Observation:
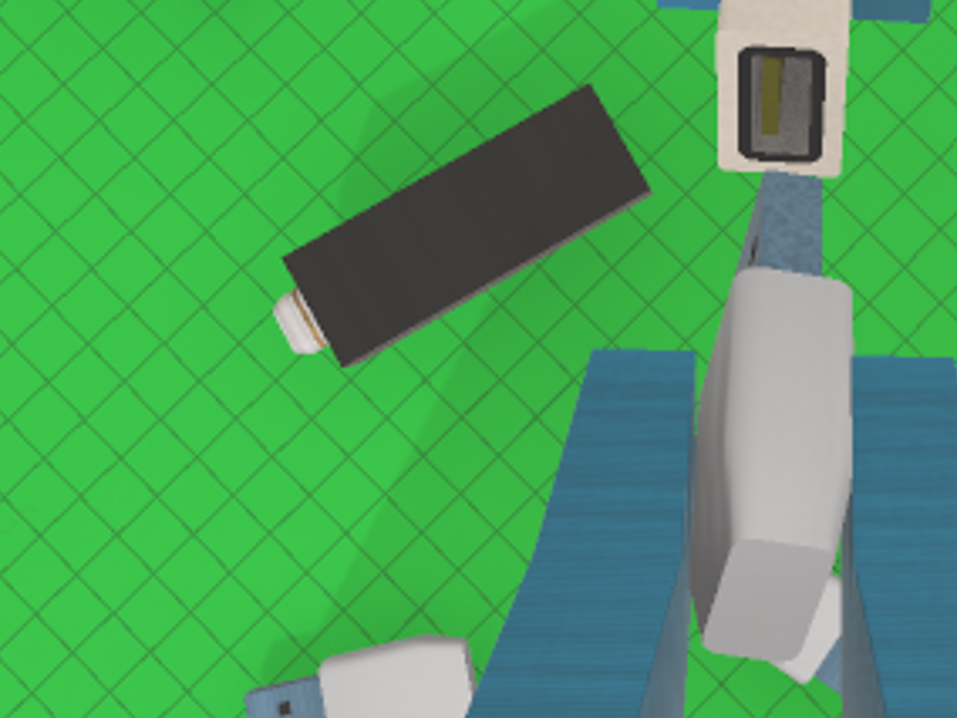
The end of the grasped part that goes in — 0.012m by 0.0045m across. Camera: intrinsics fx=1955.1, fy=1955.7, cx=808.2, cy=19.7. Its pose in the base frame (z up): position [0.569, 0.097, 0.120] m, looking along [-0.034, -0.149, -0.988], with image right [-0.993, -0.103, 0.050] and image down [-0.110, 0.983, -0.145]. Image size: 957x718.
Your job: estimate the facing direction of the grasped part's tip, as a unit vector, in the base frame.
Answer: [0.03, -0.73, -0.69]
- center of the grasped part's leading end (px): [777, 227]

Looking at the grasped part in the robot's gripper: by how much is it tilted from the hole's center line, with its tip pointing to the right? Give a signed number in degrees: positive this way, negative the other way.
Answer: -2
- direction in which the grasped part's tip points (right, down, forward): [0.01, -0.62, 0.79]
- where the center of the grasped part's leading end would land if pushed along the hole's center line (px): [787, 110]
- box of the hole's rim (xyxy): [751, 54, 812, 155]

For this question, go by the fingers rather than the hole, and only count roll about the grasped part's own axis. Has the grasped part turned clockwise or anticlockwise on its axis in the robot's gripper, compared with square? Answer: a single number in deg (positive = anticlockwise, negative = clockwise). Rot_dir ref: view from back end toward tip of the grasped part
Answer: -11
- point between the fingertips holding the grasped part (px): [771, 437]
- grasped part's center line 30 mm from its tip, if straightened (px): [745, 594]

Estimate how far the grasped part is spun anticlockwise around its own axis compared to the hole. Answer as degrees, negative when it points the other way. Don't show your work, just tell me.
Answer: -11

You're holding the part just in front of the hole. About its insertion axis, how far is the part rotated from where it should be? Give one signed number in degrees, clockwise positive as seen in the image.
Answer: +11°
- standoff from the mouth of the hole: 11.7 mm
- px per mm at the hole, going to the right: 12.4
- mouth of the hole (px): [780, 106]

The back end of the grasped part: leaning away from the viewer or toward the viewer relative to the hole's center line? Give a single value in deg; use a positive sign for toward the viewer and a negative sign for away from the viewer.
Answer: 10

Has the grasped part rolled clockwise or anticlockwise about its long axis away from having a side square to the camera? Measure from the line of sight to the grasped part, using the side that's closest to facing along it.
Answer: clockwise
